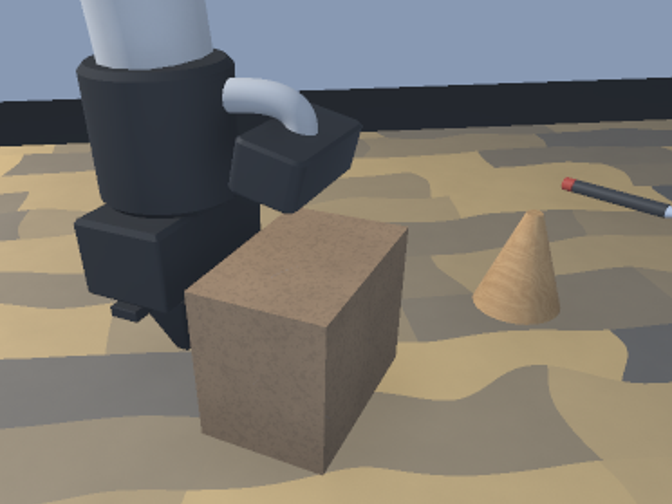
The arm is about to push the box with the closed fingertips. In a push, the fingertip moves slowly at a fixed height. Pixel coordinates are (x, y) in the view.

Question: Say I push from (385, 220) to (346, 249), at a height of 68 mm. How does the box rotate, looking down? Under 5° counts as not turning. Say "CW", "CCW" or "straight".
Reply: straight
